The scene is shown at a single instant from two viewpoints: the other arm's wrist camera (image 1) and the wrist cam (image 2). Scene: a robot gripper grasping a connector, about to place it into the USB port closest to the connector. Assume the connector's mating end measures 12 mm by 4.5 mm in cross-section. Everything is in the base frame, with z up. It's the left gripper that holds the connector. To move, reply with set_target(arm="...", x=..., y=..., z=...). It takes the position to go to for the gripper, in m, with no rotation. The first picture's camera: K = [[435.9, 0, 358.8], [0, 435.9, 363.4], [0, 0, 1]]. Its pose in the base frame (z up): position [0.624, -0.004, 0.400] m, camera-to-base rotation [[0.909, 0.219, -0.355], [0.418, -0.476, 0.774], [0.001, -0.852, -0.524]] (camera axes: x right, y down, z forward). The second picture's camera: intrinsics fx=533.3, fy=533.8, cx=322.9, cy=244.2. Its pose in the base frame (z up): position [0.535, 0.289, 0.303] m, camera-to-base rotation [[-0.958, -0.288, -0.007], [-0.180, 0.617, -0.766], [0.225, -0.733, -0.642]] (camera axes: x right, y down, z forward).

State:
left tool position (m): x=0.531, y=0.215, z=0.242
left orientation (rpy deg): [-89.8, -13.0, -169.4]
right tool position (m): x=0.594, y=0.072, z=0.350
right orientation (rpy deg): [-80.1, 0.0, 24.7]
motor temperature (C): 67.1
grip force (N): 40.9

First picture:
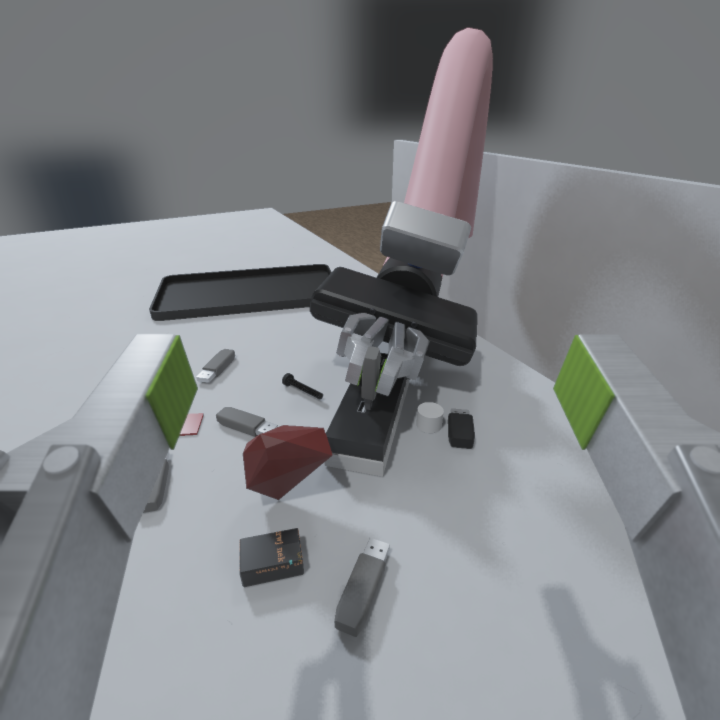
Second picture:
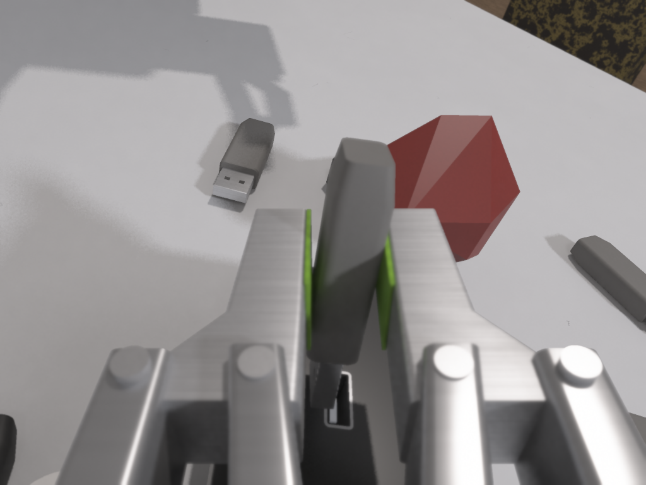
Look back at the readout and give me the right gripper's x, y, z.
x=0.594, y=0.072, z=0.350
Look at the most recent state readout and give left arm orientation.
[-89.8, -13.0, -169.4]
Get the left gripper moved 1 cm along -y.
set_target(arm="left", x=0.531, y=0.205, z=0.242)
